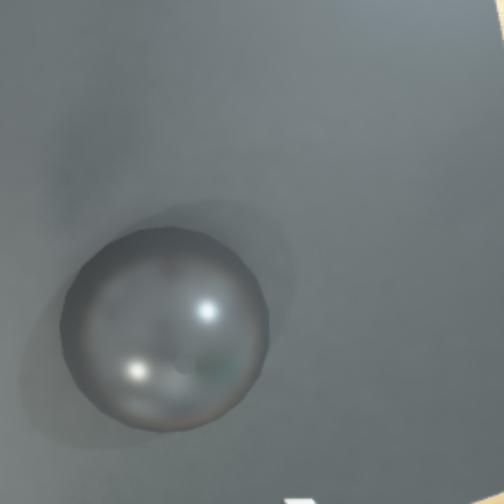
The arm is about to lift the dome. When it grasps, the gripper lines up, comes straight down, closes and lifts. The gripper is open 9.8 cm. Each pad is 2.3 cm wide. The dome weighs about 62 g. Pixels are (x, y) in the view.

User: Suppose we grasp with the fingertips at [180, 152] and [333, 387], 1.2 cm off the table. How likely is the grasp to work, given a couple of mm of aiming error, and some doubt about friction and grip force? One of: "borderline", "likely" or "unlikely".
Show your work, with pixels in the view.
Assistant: Way in: clear.
The fingers overlap it by 1.5 cm from their tips.
They meet a corner or a slope.
That's too steep for friction to hold.
Answer: unlikely
